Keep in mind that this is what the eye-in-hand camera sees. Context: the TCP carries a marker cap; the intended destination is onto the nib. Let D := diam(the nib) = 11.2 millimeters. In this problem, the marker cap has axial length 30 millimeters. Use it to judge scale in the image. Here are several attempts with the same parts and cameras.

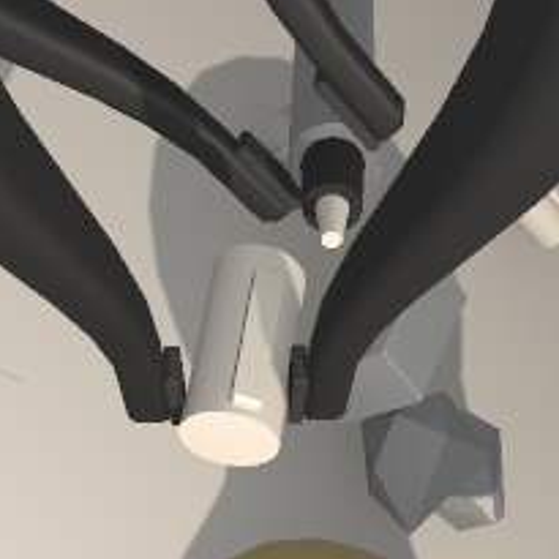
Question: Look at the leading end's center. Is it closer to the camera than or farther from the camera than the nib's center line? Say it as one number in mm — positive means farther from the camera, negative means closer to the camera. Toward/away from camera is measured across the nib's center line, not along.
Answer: 0
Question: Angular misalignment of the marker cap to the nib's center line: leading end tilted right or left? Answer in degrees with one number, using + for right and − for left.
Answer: +5
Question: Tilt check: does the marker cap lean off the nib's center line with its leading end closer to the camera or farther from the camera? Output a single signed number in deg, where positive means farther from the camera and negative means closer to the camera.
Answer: -8

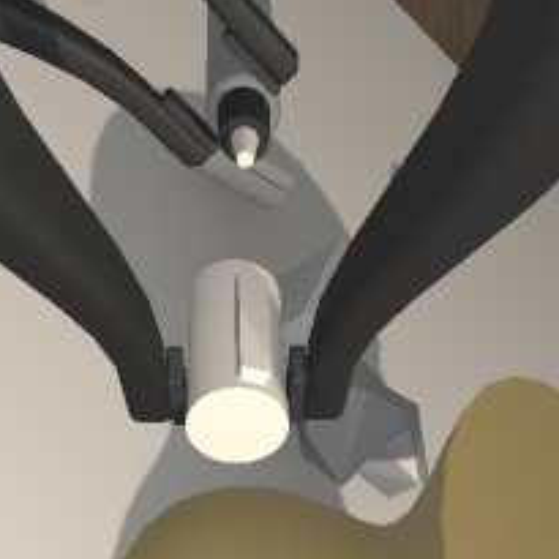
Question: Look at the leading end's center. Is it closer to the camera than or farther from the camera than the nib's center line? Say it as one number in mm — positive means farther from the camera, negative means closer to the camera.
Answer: 0
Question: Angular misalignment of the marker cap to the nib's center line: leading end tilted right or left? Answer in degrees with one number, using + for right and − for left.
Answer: 0
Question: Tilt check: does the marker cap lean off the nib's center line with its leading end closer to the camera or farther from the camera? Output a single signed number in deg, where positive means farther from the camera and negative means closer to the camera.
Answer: -1

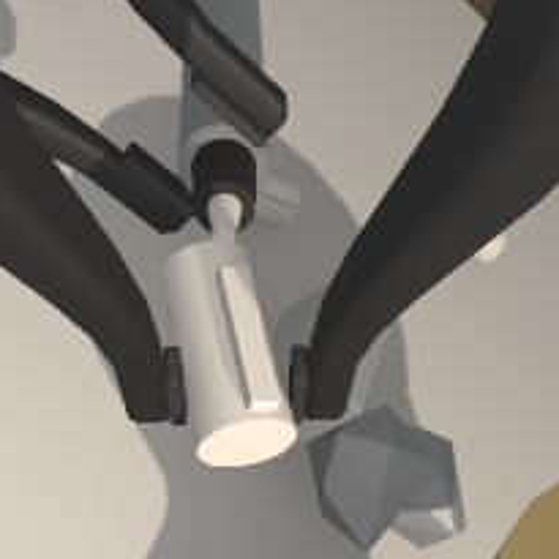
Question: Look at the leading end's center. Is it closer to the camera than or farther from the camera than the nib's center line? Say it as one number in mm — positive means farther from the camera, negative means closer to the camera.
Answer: +1
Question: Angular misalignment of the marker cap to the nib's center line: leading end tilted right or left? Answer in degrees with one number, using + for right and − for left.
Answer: -11
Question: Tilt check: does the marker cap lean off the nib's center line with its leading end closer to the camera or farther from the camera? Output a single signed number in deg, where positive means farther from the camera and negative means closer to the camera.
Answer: -17

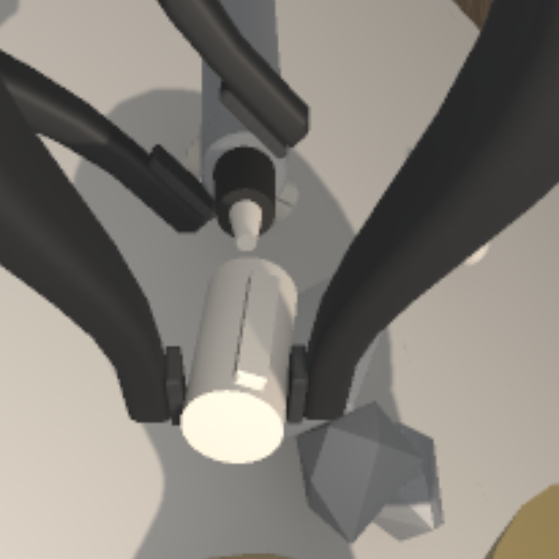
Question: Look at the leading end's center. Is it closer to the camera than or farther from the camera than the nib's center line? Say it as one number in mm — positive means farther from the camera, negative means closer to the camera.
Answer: +3
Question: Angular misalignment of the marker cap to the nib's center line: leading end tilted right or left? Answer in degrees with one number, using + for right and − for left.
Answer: +7
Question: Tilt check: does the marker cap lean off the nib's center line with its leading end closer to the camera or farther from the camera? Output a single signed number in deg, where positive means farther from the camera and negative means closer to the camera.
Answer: +2

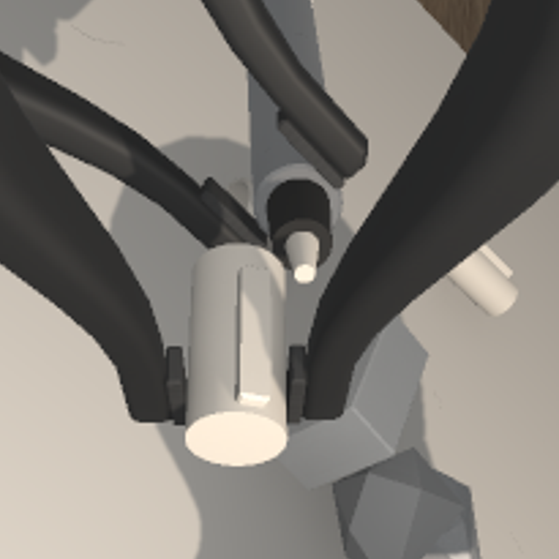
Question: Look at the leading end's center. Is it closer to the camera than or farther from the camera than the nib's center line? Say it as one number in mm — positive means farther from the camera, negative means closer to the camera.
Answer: -2
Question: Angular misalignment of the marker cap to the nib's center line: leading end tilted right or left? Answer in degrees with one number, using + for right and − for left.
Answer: +3
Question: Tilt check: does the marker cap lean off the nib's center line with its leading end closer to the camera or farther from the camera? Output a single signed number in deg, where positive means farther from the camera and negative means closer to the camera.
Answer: -14

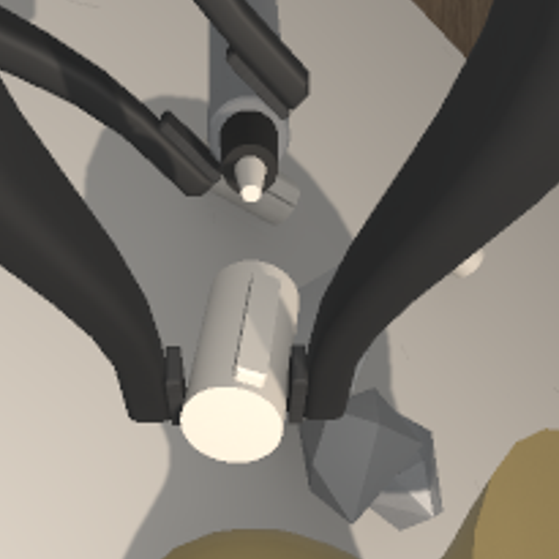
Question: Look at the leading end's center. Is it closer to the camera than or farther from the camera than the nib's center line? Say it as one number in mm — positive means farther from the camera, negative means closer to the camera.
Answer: +4
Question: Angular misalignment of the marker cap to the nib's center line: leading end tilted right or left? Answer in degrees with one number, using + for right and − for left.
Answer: +8
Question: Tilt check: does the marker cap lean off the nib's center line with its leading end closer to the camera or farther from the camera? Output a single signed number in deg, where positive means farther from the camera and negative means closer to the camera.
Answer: +1

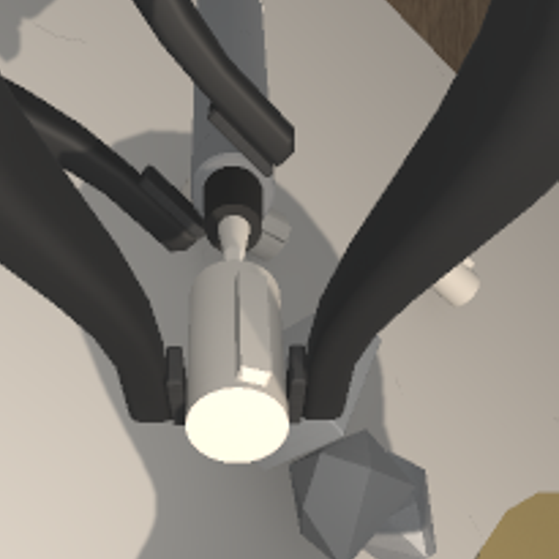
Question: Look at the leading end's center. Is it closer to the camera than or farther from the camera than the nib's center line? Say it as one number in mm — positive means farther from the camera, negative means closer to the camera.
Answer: 0
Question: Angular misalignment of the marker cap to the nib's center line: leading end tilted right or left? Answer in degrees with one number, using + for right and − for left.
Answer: 0
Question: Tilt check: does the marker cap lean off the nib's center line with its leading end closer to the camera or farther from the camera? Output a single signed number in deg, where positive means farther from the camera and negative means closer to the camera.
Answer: 0

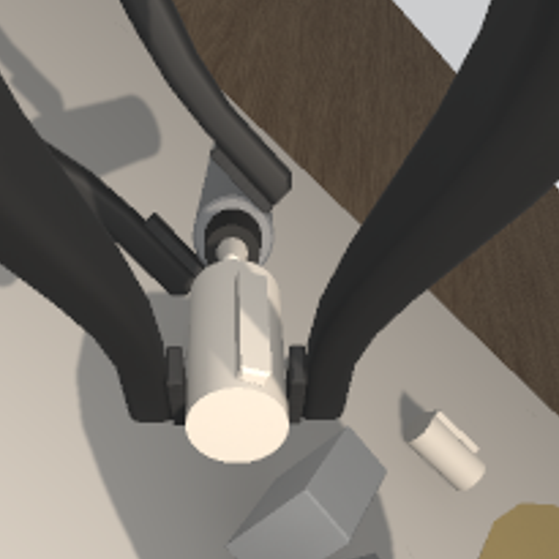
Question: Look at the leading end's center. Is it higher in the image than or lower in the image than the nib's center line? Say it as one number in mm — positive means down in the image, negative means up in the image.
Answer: +2
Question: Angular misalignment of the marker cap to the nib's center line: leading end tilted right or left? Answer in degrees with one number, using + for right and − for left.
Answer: -1
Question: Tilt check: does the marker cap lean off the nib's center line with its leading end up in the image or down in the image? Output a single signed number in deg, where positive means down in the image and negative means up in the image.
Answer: -20
